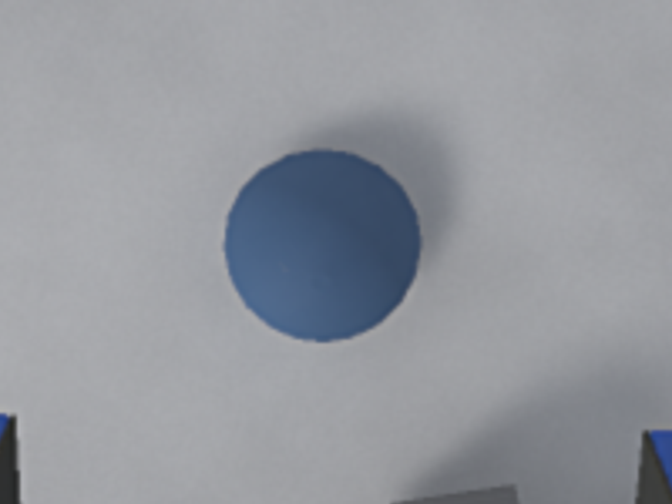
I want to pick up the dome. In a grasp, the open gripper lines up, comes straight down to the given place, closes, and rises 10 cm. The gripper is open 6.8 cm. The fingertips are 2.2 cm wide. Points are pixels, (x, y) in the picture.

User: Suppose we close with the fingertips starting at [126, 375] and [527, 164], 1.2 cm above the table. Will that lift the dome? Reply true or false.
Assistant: false
